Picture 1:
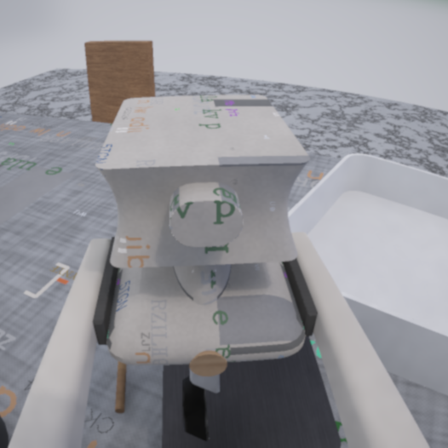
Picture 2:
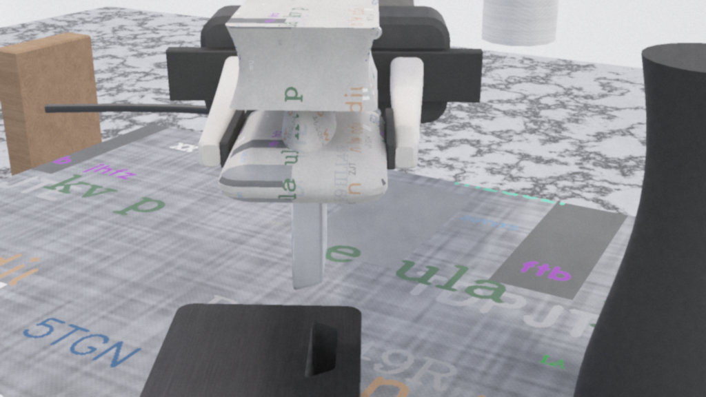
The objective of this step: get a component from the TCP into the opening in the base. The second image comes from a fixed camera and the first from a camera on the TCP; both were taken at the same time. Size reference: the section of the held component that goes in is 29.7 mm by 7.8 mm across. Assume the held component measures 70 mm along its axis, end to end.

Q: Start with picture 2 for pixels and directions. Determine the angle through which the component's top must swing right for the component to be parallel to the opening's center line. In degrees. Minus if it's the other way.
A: 0
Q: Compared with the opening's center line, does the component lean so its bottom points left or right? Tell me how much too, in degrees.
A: 0 deg
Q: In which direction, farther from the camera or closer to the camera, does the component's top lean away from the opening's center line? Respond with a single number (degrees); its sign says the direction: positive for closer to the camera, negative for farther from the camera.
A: 0
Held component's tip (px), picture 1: (202, 355)
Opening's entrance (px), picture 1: (194, 404)
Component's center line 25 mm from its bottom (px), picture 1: (201, 293)
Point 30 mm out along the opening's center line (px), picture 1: (191, 349)
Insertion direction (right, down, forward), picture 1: [0.01, 0.85, 0.52]
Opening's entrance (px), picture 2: (322, 348)
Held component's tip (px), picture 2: (311, 266)
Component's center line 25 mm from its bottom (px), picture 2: (310, 182)
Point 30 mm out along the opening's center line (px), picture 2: (322, 254)
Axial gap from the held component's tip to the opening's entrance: 27 mm
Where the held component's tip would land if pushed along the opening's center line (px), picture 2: (312, 348)
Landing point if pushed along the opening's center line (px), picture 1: (203, 402)
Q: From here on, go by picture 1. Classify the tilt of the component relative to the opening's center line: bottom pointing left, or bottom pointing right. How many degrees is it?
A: 0 deg
